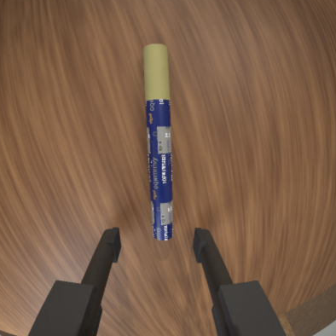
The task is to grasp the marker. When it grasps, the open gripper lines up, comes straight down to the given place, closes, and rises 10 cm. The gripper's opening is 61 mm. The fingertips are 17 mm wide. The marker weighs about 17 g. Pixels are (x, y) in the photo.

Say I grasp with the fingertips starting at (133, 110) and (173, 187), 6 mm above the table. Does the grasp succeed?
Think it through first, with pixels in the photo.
Way in: a finger hits the marker at (162, 198).
Answer: No
